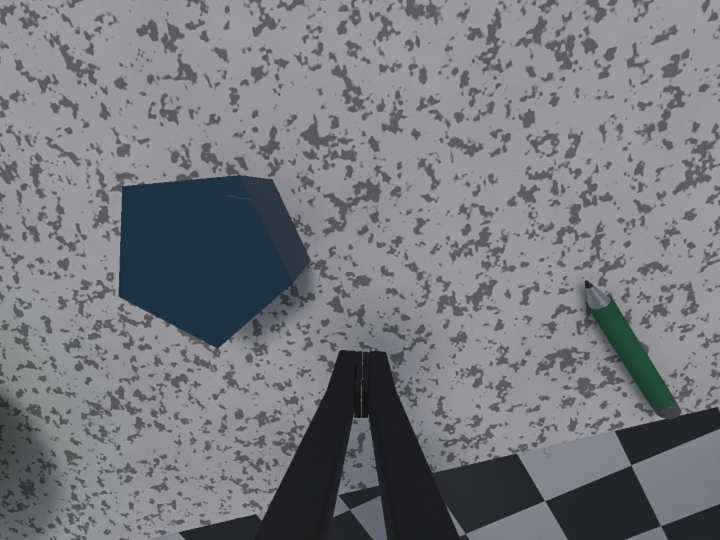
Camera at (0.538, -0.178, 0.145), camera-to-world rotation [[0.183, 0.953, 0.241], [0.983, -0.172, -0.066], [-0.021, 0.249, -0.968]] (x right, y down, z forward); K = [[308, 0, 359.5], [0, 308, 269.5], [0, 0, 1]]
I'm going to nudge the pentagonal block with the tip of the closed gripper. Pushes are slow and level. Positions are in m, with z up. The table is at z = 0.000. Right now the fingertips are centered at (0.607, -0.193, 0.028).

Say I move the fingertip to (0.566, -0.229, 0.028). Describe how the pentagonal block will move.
It slides along with almost no turn.

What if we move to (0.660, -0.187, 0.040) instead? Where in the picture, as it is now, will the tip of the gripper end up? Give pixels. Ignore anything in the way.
(396, 485)
